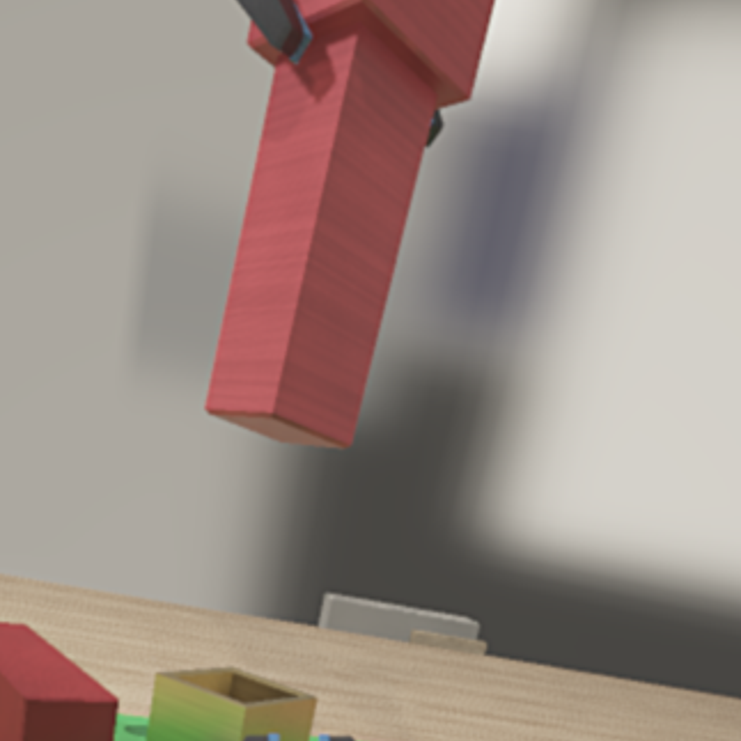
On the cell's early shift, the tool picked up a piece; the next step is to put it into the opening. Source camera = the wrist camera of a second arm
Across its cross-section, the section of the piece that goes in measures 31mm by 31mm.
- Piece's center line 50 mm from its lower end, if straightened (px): (310, 237)
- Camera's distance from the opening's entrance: 27.2 cm
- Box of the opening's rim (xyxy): [170, 669, 304, 702]

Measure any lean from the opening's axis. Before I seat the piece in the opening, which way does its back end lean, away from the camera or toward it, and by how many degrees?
Away from the camera, by 5 degrees.

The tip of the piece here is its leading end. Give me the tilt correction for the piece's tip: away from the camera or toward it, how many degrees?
Away from the camera, 5°

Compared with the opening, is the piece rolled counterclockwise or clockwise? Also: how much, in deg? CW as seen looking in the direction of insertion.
Clockwise, 12°

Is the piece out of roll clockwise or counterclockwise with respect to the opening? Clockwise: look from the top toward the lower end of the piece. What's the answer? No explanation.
Clockwise
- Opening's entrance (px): (238, 684)
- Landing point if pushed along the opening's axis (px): (232, 688)

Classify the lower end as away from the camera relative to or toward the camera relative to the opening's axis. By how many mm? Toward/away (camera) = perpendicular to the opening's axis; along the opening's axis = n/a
Unclear from this view: somewhere between 15 mm toward and 1 mm toward. A closer look or another angle would help.
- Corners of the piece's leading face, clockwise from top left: (209, 414), (271, 418), (344, 448), (280, 442)
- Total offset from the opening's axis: 7 mm
